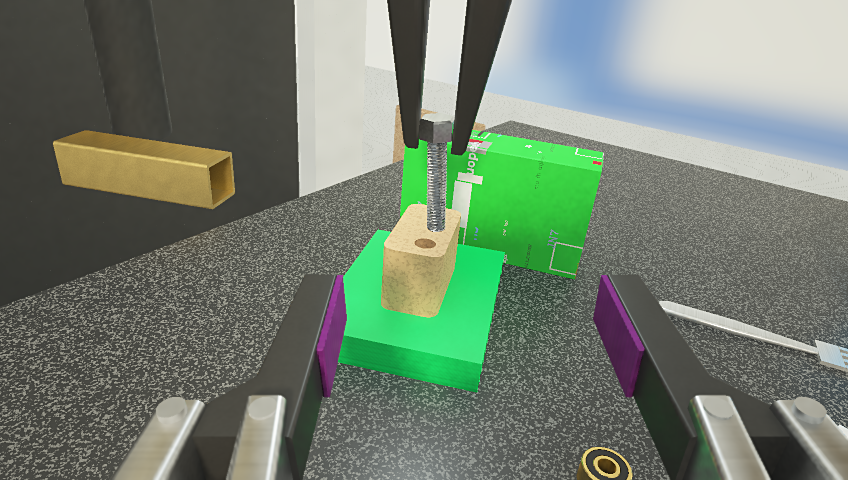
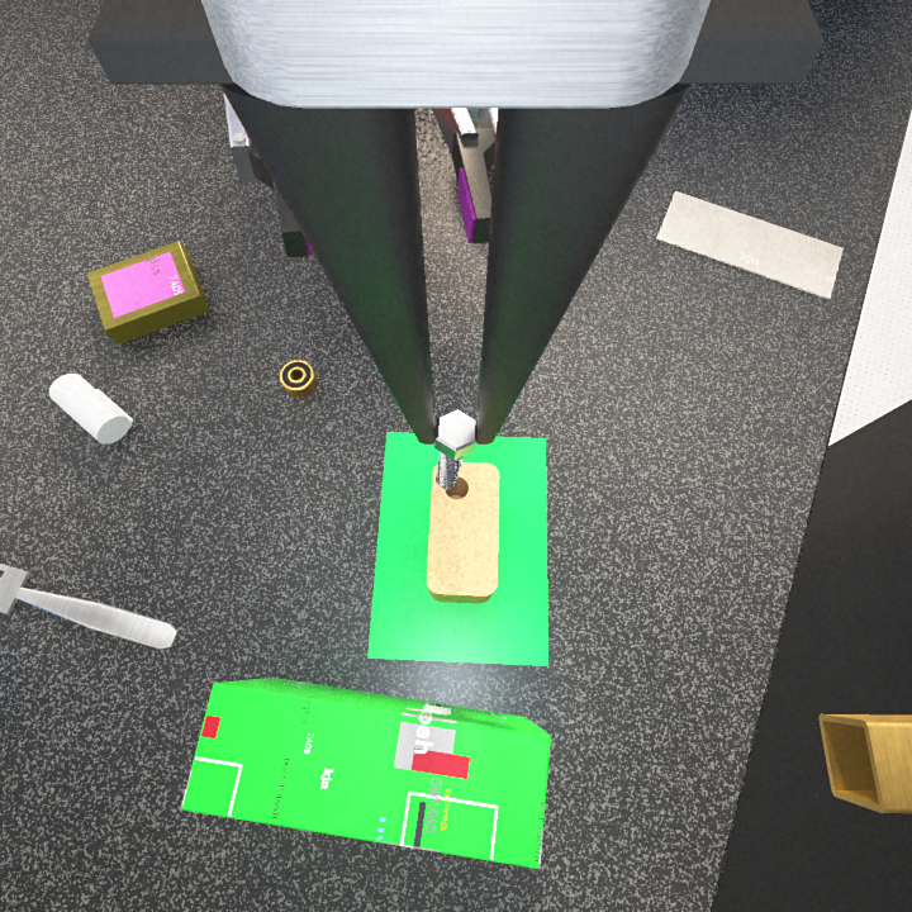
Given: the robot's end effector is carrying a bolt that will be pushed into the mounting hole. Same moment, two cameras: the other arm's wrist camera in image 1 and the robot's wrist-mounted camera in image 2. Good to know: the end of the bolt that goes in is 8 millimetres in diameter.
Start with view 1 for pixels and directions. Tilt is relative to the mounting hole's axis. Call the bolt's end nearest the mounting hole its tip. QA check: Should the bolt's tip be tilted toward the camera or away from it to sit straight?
The tip should be tilted 2° toward the camera.
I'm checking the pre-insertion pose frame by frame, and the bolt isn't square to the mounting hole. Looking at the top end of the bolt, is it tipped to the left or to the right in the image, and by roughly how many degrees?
To the left, about 5°
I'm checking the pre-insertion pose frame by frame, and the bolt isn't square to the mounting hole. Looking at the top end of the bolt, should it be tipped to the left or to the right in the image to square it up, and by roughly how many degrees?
To the right, about 5°
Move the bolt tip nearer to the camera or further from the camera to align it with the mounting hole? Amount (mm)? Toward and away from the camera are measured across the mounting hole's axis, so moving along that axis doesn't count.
further, 1 mm
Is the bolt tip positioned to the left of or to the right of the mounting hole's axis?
right
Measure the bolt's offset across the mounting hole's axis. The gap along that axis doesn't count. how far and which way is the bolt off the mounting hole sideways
4 mm right
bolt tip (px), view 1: (436, 228)
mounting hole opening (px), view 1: (425, 243)
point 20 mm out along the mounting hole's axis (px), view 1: (429, 200)
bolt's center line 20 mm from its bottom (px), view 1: (436, 183)
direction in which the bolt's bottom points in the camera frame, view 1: [-0.01, 0.88, 0.48]
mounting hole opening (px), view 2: (456, 487)
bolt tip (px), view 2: (446, 479)
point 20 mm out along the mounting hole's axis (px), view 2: (457, 472)
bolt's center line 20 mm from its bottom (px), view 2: (450, 460)
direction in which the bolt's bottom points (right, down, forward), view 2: [-0.09, 0.37, 0.93]
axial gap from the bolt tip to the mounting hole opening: 8 mm
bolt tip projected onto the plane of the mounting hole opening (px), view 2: (446, 486)
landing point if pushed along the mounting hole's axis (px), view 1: (434, 245)
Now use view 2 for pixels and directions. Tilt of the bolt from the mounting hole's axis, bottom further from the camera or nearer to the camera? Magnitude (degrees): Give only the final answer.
nearer, 2°
